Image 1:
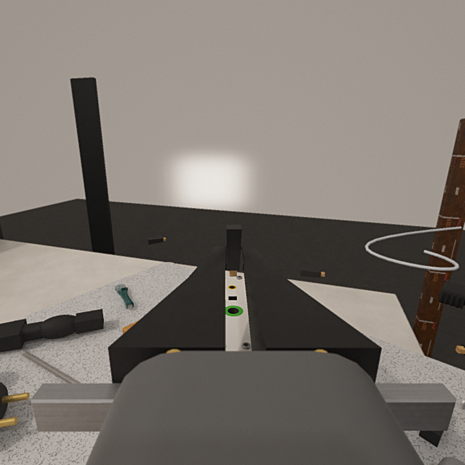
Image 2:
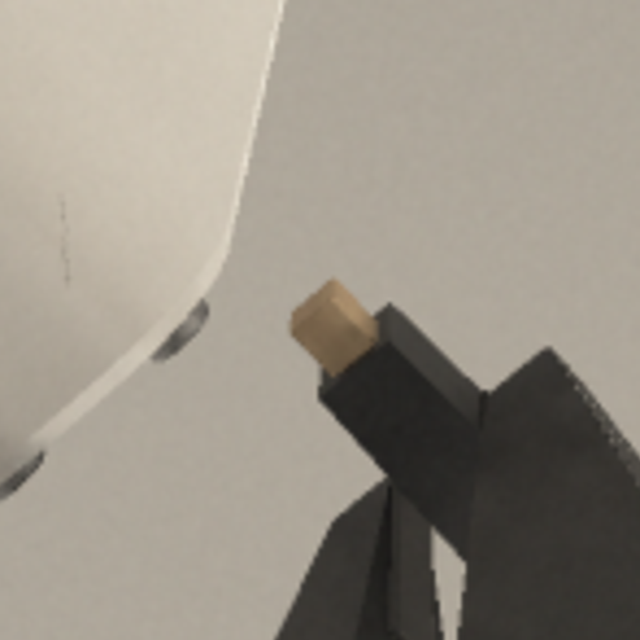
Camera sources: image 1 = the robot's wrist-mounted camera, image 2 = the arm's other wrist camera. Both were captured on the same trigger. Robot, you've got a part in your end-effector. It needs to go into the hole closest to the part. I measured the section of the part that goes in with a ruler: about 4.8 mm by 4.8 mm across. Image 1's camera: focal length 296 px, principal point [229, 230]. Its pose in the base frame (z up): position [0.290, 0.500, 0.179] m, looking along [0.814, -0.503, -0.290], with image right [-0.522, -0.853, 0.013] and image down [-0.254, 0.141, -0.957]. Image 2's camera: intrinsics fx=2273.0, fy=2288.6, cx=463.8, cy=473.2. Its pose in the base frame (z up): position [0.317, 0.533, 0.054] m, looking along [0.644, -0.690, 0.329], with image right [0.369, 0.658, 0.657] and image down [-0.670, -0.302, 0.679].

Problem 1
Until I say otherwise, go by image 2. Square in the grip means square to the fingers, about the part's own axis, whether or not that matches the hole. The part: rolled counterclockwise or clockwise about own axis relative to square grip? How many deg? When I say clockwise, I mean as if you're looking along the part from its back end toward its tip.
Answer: Hard to tell from this view: somewhere between 6° clockwise and 28° counterclockwise. A closer look or another angle would help.
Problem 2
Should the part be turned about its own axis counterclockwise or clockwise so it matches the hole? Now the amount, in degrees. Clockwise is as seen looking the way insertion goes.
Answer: Hard to tell from this view: probably between 30° clockwise and 4° counterclockwise. A closer look or another angle would help.
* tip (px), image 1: [233, 275]
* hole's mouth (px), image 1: [232, 298]
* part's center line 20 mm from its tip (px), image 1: [233, 245]
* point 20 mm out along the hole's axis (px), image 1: [233, 270]
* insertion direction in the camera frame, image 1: [-0.01, 0.96, 0.29]
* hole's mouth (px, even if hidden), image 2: [162, 148]
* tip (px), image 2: [311, 304]
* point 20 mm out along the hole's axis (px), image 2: [340, 334]
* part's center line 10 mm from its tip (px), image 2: [396, 393]
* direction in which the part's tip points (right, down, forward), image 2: [-0.66, -0.68, -0.33]
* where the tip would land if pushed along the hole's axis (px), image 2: [162, 148]
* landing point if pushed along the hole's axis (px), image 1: [232, 298]
